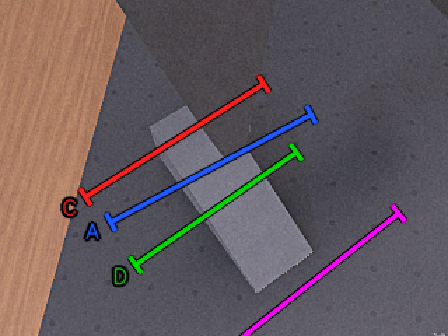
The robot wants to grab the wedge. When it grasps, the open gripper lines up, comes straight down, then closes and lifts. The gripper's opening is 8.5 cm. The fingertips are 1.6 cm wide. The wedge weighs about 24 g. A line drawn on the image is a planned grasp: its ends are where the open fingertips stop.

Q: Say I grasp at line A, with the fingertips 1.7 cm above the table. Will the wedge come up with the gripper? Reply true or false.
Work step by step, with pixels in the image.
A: Open fingertips: [110, 222] and [311, 114]
Way in: clear.
The fingers overlap it by 0.6 cm from their tips.
Width at the pads: 2.6 cm
Once gripped, the pads press on it about 5° from head-on.
Weight: about 24 g
Center of mass: [219, 178], 0.4 cm horizontally from the middle of where it's gripped
The pads can hold that.
Answer: true
